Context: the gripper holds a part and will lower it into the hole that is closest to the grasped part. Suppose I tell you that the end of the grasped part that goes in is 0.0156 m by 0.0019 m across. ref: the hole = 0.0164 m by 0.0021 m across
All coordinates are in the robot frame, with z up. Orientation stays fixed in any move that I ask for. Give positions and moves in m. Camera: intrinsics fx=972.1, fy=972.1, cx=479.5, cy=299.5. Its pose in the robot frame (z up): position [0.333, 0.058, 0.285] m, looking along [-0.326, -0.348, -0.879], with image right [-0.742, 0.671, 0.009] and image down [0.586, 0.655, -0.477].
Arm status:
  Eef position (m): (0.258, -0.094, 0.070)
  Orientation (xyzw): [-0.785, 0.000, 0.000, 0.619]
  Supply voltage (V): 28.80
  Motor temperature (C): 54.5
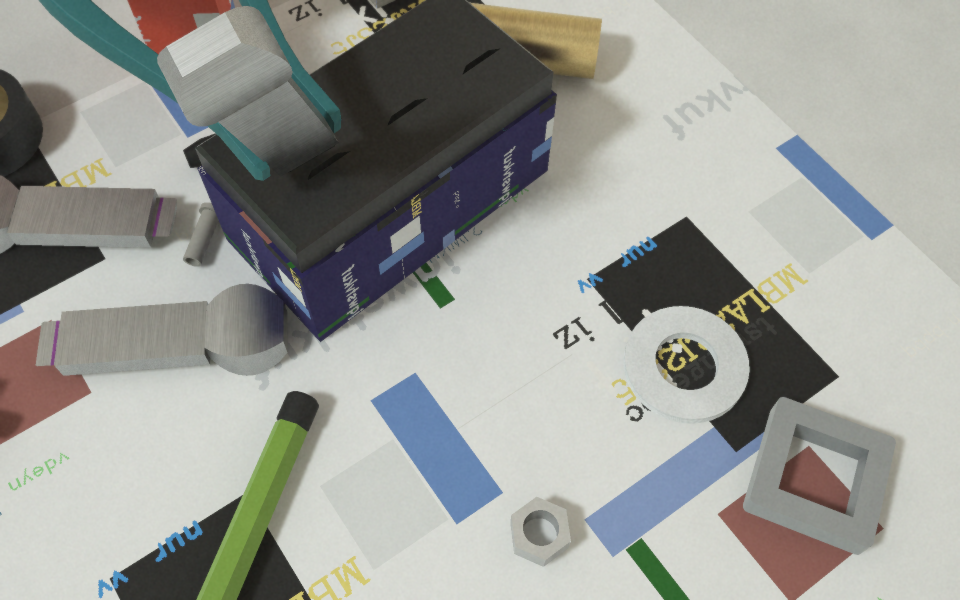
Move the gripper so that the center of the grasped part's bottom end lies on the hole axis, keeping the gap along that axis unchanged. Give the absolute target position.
(0.255, -0.092, 0.070)
